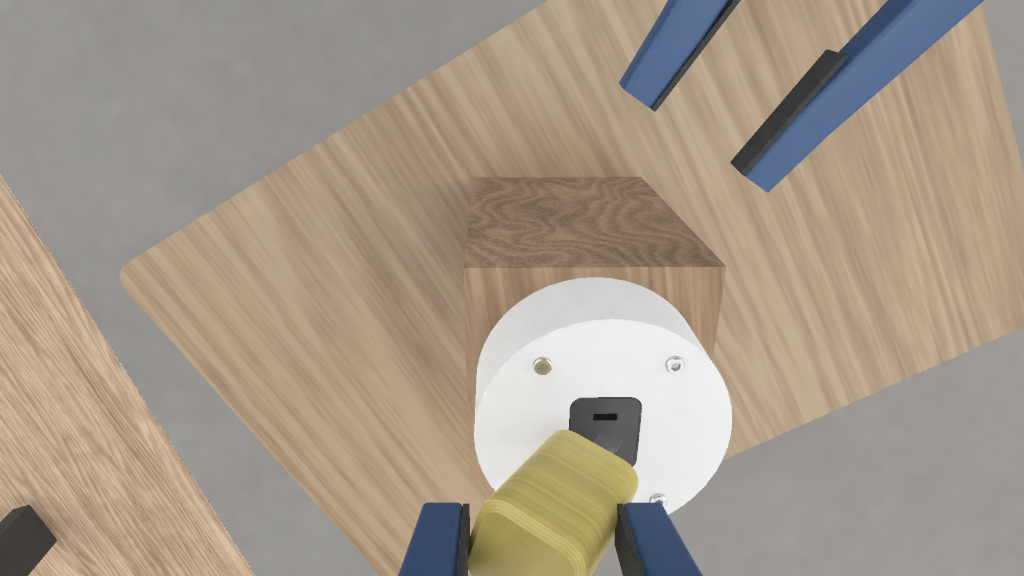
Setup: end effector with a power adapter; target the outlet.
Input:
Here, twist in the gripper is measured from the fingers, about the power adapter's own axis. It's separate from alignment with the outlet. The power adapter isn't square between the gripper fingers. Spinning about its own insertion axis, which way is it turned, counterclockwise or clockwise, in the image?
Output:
clockwise

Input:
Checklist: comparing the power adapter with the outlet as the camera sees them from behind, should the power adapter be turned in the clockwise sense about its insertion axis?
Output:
No

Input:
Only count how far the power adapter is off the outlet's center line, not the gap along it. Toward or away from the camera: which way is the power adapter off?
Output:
Away from the camera

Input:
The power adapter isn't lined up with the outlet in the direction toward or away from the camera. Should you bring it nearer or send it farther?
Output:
Nearer

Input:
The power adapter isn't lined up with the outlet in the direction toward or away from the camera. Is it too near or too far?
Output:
Too far

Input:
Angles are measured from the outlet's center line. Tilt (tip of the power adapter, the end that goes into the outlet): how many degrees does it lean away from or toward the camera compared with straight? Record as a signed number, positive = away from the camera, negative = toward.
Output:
17°

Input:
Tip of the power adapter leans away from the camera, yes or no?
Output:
Yes

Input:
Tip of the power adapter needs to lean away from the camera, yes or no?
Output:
No

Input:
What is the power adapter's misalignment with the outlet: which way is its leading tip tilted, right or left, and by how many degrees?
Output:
Right, 25 degrees

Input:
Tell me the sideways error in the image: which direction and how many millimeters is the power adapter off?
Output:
Left, 1.1 mm
